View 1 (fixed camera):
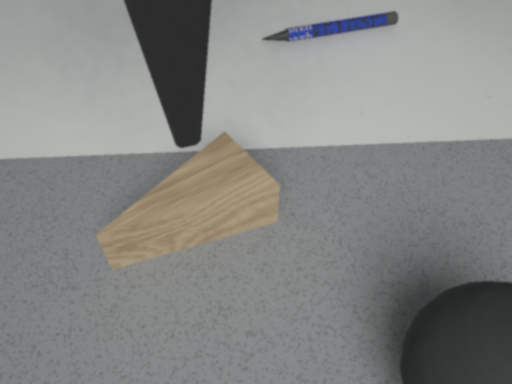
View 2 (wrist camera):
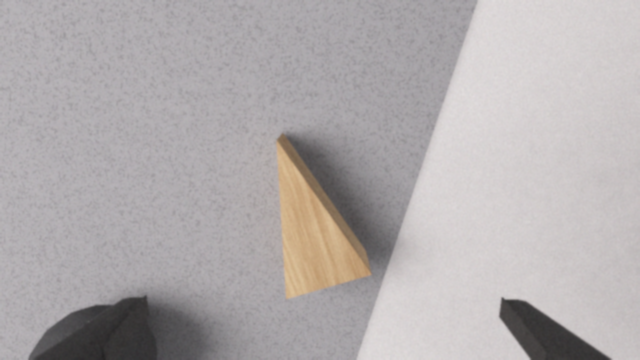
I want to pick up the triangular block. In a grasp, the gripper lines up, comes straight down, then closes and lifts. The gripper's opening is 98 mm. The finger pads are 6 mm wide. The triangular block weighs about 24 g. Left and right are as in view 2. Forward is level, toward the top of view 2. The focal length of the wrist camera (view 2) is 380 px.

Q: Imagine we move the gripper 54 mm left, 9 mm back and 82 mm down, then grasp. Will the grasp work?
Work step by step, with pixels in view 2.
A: Open fingertips: [115, 225] and [313, 226]
Their height above the table: 10 mm
Way in: a finger hits the triangular block at [312, 232].
Answer: No

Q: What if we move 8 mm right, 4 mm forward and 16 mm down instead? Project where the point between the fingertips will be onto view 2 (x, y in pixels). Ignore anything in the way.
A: [348, 265]
